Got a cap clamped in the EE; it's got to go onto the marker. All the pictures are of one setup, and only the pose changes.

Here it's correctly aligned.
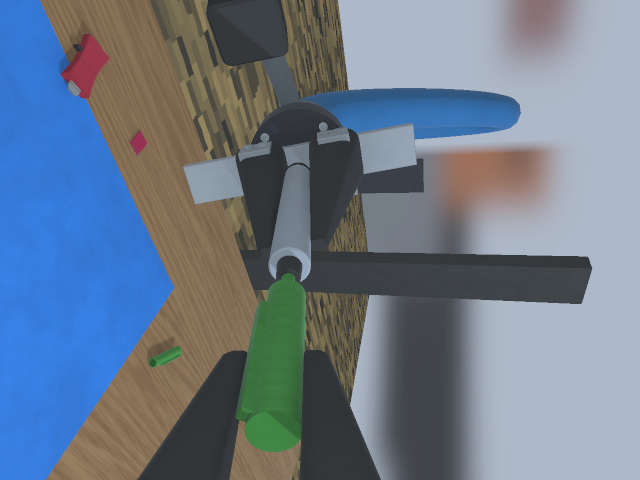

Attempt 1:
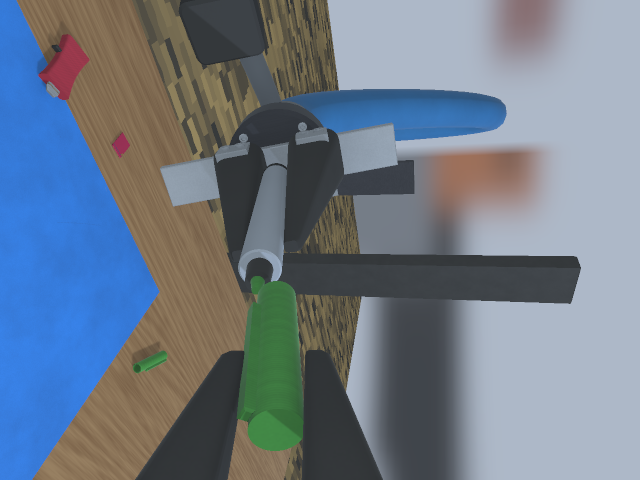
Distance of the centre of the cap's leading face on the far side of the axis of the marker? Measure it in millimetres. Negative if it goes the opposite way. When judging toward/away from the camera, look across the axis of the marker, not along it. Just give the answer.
+0.9
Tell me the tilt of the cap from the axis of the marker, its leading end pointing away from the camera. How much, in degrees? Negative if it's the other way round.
+1
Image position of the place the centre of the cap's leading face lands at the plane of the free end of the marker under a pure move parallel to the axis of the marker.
[276, 296]
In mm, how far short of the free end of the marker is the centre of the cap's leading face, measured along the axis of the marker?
0.5 mm

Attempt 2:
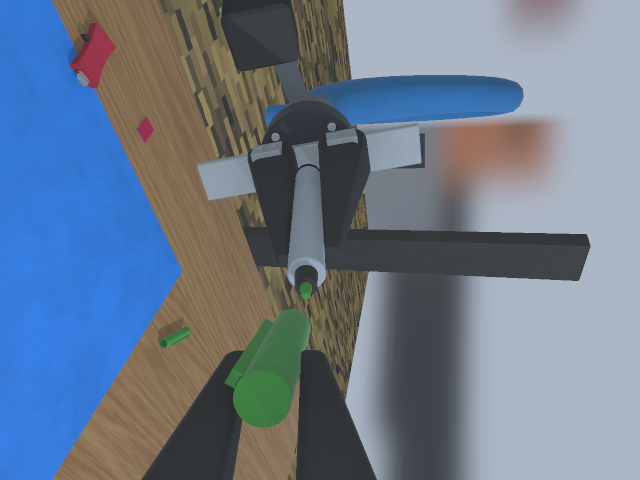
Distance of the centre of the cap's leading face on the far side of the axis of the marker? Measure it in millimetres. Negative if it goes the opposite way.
-0.7
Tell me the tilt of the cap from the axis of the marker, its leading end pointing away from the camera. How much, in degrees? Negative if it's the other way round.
+24
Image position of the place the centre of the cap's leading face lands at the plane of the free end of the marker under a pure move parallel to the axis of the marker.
[294, 294]
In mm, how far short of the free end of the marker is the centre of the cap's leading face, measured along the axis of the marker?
17.0 mm

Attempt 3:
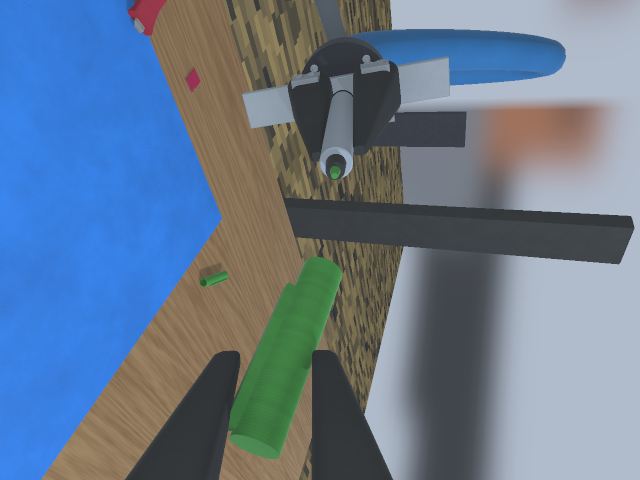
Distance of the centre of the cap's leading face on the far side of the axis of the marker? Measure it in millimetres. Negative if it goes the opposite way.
+2.5
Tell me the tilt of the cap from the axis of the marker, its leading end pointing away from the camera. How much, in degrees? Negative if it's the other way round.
-17
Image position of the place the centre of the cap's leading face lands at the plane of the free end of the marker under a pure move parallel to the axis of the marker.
[333, 181]
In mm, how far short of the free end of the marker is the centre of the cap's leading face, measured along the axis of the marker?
60.3 mm
